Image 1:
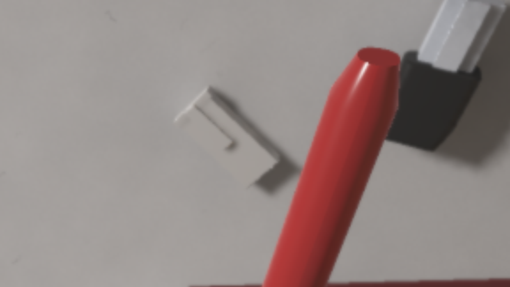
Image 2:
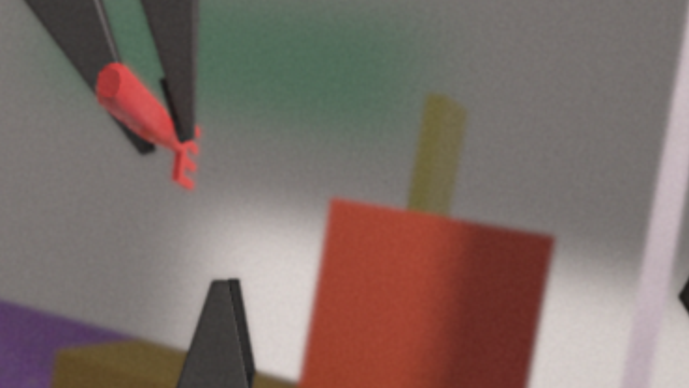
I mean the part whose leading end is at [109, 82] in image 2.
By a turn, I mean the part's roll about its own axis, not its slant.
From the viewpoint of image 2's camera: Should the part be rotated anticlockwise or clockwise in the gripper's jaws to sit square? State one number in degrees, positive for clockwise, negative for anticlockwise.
-25
